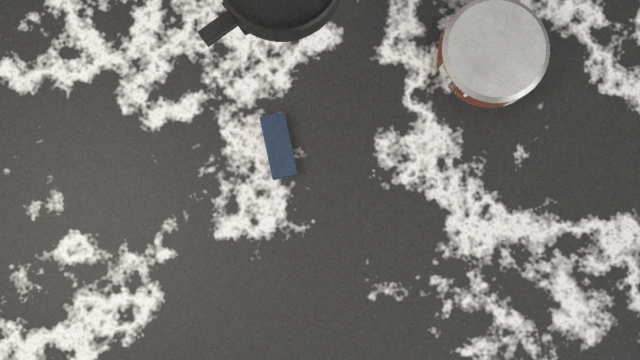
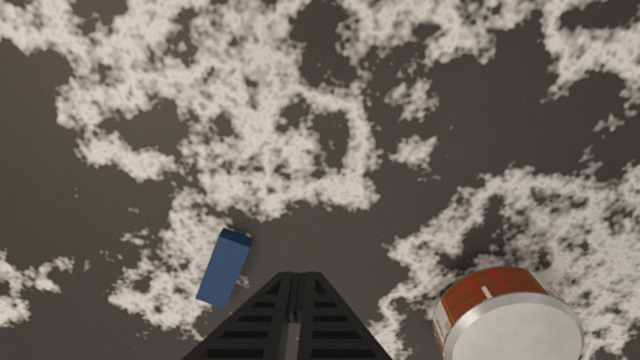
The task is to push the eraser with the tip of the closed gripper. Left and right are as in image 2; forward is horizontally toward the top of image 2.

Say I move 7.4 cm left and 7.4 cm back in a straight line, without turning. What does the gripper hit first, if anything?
Nothing
